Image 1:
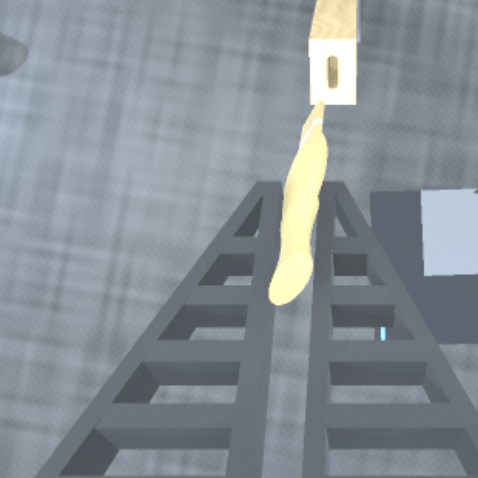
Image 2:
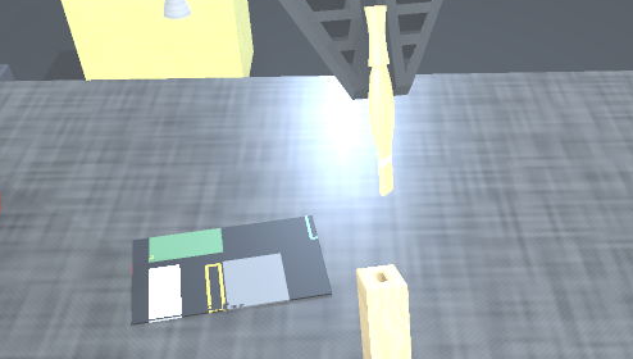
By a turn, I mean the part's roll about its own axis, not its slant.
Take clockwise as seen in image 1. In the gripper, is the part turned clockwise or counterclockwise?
Clockwise
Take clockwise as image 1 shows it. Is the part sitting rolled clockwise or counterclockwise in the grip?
Clockwise
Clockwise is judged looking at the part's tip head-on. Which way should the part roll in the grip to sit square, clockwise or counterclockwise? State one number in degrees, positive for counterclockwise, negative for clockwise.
-28.5
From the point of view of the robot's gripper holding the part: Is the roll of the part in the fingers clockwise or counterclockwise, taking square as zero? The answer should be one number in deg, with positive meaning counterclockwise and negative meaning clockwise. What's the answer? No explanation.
-28.5
